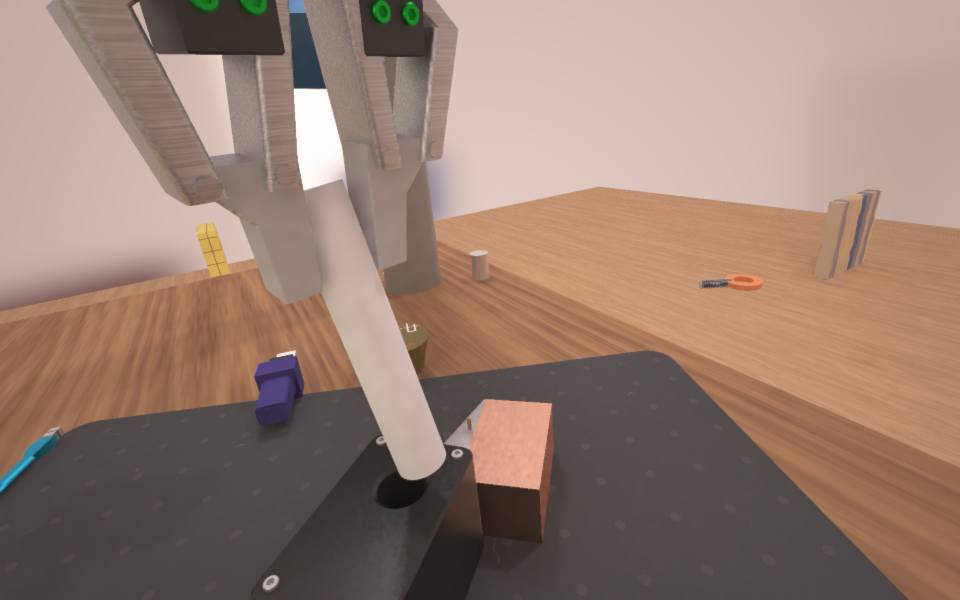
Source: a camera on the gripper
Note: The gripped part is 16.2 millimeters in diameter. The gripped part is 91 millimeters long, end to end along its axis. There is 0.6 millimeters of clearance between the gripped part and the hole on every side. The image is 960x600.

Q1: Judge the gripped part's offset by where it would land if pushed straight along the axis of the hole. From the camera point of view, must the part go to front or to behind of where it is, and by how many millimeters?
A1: To behind, 6 mm
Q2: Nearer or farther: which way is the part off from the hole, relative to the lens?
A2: Nearer
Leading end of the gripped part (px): [422, 460]
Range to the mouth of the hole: 16.8 cm
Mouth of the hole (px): [401, 485]
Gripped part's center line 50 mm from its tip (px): [368, 327]
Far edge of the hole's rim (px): [398, 467]
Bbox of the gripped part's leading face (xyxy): [398, 443, 445, 479]
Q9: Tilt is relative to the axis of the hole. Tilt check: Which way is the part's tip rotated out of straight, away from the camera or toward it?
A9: The tip is rotated 5° toward the camera.
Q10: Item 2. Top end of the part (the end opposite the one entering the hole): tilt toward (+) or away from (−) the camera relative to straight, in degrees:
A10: -5°
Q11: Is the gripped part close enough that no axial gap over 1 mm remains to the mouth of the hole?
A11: No
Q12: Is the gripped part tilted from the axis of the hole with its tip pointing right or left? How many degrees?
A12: Right, 9°
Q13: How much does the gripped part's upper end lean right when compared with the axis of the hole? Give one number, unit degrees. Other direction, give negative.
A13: -9
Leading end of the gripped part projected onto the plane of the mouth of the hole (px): [427, 490]
